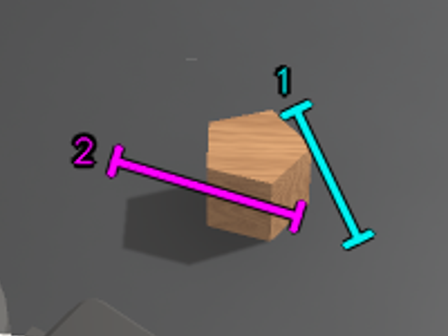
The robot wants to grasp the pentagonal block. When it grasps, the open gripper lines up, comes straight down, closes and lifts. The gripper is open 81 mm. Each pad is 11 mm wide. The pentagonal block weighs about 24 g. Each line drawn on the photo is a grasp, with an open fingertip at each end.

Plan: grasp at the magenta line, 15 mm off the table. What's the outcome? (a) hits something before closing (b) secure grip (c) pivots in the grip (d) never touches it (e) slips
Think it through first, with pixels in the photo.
Open fingertips: (115, 161) and (297, 216)
Way in: clear.
The fingers overlap it by 18 mm from their tips.
Width at the pads: 32 mm
Once gripped, the pads press on it about 20° from head-on.
Weight: about 24 g
Center of mass: (253, 175), 15 mm horizontally from the middle of where it's gripped
The pads can hold that.
Answer: b
